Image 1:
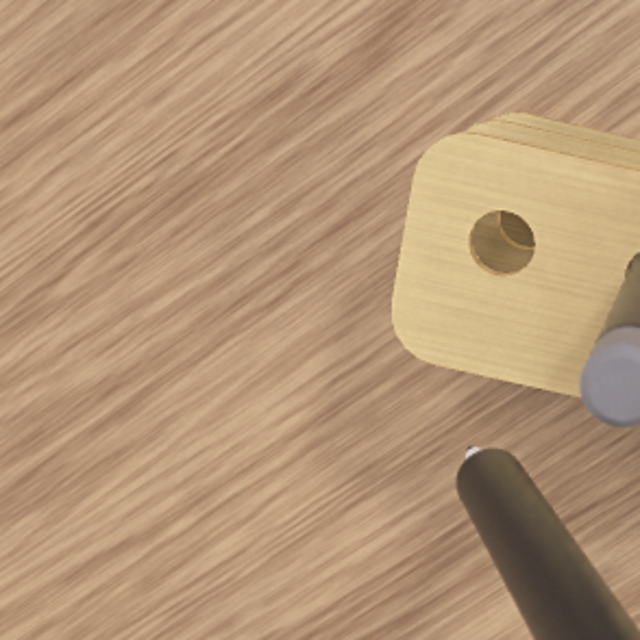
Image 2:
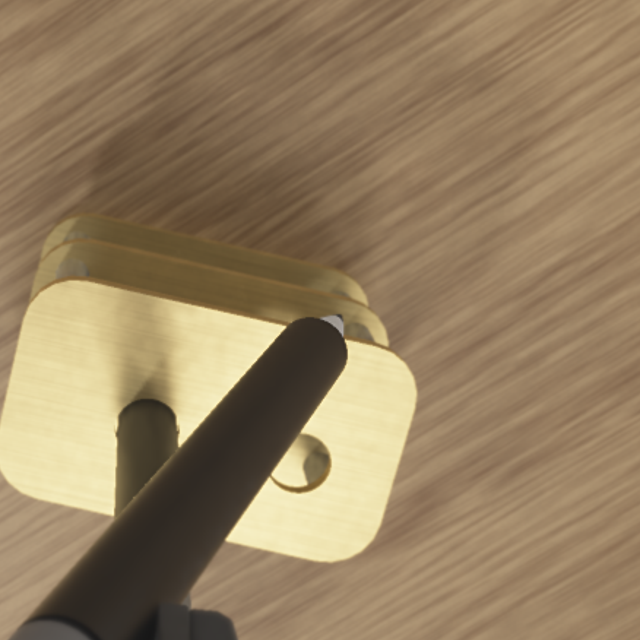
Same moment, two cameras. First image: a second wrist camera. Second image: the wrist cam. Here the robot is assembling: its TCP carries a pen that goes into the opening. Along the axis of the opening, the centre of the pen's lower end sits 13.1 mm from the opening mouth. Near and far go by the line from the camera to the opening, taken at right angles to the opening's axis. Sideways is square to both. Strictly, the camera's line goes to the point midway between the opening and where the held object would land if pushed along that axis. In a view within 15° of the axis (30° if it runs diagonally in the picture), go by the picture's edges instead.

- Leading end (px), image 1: [470, 449]
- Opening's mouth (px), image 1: [501, 243]
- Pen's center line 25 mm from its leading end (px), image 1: [507, 508]
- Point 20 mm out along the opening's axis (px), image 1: [473, 269]
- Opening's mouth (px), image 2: [299, 463]
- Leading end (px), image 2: [339, 317]
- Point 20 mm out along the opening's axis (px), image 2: [317, 524]
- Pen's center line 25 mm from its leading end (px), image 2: [289, 380]
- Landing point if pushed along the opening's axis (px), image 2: [326, 289]
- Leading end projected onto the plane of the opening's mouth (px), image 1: [488, 420]
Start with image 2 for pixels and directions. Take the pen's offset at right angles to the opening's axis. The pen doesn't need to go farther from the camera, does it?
Yes, it does.
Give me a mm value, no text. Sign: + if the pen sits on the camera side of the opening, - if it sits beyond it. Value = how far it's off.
22.5
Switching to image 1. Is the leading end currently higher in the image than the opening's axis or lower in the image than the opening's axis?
Lower
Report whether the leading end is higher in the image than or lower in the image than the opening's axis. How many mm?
25.2 mm lower
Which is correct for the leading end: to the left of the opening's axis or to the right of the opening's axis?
Left
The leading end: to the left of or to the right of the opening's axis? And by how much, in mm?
2.7 mm left
